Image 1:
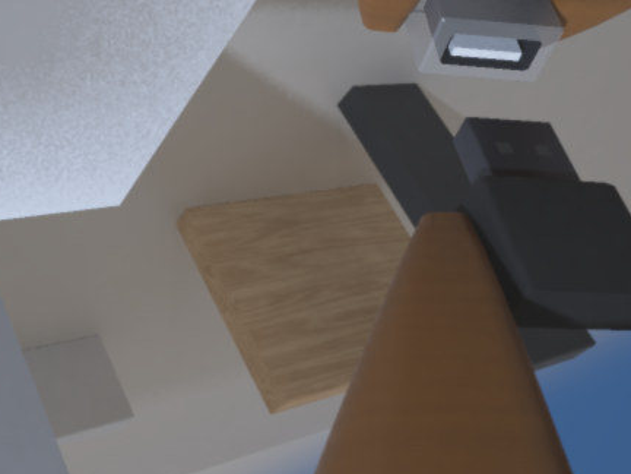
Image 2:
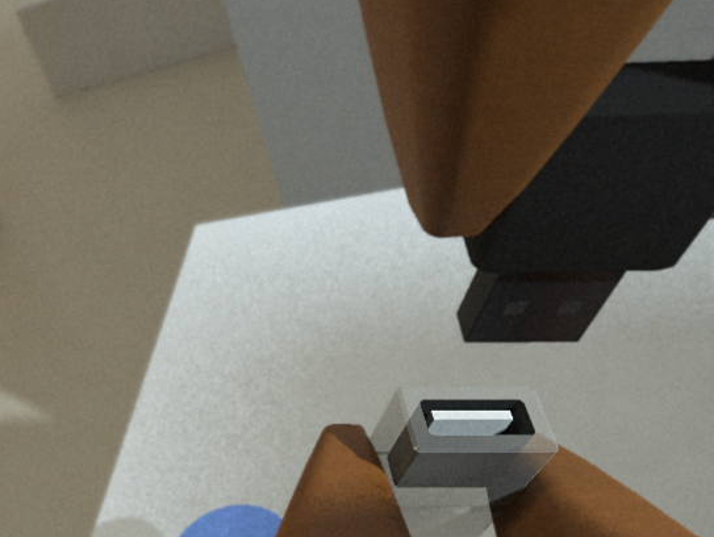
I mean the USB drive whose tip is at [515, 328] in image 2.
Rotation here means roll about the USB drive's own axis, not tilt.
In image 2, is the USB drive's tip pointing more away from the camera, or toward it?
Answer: Away

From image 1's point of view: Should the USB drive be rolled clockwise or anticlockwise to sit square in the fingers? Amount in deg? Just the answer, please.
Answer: Anticlockwise, 9.6°
